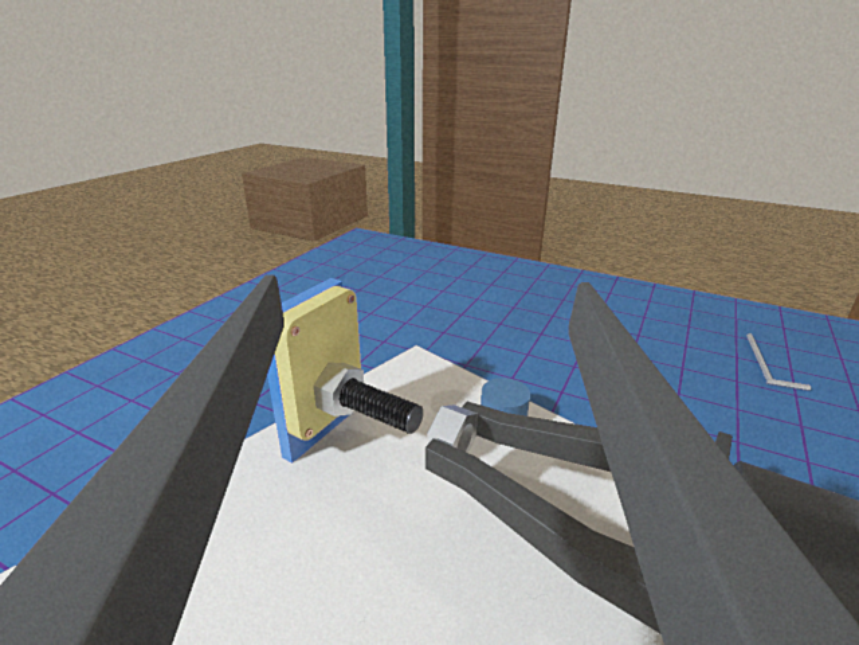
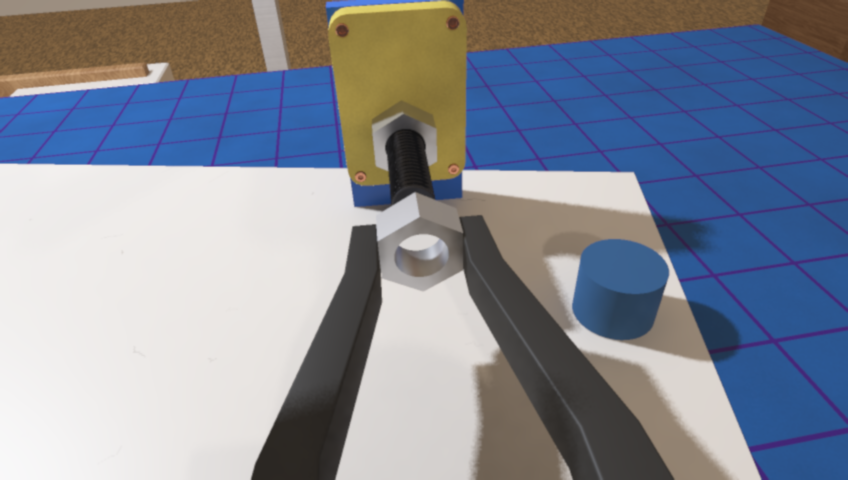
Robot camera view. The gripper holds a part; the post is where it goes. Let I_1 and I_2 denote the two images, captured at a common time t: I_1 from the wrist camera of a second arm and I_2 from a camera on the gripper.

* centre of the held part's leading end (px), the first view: (440, 430)
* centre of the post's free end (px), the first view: (416, 420)
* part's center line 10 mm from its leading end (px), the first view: (458, 437)
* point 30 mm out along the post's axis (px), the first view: (468, 441)
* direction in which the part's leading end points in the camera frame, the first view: [-0.86, -0.26, 0.45]
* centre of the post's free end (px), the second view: (413, 205)
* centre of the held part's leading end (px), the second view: (417, 230)
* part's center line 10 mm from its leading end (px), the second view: (420, 249)
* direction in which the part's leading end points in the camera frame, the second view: [-0.11, -0.62, 0.78]
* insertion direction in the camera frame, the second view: [-0.10, -0.61, 0.78]
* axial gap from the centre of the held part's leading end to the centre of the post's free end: 14 mm
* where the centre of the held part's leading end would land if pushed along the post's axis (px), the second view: (413, 206)
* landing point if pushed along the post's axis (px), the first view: (416, 420)
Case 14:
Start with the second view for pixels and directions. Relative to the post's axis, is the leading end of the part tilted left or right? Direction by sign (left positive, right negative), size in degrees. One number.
1
